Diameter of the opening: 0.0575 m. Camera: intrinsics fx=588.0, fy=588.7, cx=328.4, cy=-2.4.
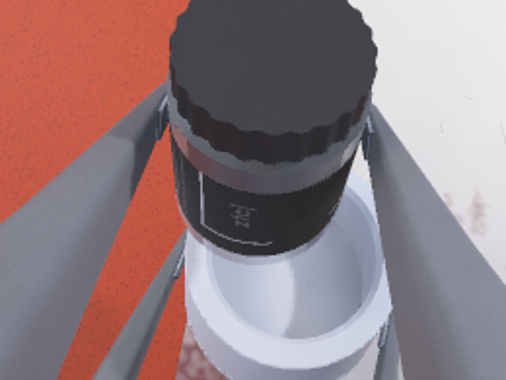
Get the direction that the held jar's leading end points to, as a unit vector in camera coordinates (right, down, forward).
[-0.14, 0.70, 0.70]
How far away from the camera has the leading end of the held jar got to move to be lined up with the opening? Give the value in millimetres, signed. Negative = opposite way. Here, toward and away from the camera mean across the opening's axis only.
-1.7
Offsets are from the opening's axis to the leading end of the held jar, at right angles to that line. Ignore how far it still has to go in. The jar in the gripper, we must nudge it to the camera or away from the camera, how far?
To the camera, 1.7 mm.
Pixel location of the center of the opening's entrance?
(296, 245)
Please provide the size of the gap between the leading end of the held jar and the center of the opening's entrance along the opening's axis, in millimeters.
30.9 mm
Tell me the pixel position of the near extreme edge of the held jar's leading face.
(240, 258)
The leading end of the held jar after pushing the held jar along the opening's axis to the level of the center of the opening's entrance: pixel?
(251, 230)
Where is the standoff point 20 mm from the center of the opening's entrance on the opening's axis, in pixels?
(304, 217)
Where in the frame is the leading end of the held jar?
(259, 184)
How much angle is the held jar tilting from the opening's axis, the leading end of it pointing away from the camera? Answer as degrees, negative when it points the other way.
3.0
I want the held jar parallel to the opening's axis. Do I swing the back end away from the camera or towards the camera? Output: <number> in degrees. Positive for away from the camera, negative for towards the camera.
3.0
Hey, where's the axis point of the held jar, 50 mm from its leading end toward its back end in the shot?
(270, 90)
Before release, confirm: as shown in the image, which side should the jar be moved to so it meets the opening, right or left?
Right
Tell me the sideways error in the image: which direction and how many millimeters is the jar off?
Left, 16.3 mm
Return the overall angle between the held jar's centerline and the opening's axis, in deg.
3.2 degrees
